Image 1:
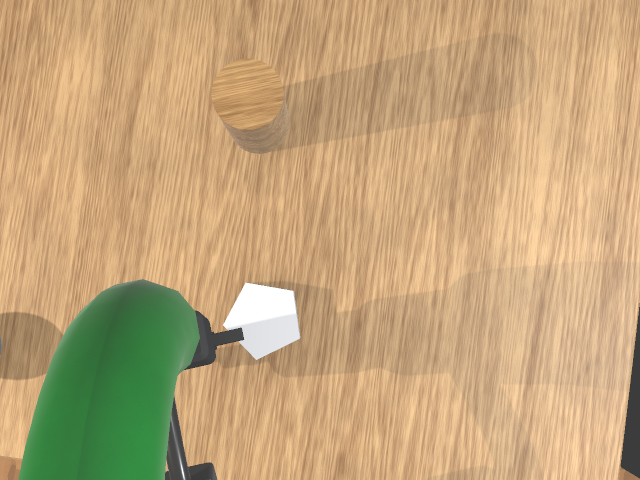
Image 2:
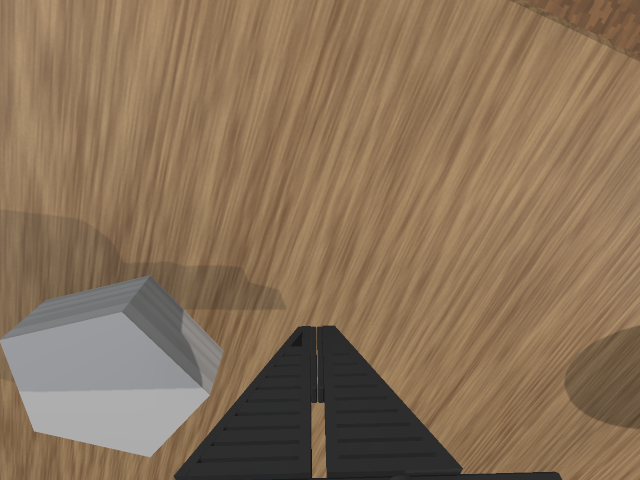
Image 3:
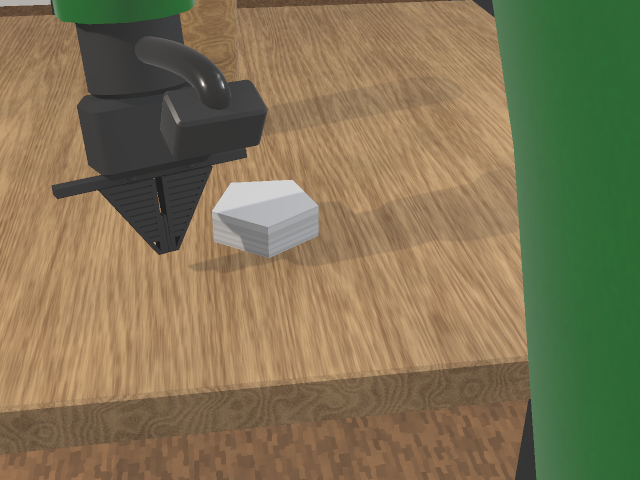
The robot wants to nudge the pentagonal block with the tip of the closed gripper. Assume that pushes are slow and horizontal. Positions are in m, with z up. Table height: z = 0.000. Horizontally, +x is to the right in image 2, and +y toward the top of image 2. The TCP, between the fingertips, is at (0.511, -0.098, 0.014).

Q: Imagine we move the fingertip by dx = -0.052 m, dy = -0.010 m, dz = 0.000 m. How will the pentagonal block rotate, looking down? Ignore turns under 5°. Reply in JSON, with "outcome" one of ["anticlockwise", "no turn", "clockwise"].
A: {"outcome": "no turn"}
